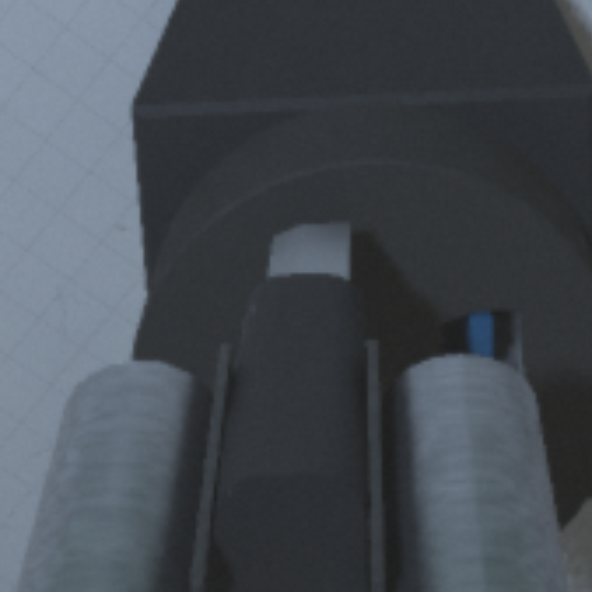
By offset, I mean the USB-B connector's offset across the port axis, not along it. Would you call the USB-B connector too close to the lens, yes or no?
Yes
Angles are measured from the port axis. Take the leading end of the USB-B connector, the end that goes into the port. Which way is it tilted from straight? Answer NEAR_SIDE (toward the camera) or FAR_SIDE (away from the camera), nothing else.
FAR_SIDE
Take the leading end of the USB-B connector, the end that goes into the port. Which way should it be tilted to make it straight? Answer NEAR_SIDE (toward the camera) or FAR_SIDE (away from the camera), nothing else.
NEAR_SIDE
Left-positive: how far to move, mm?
-16.1 mm
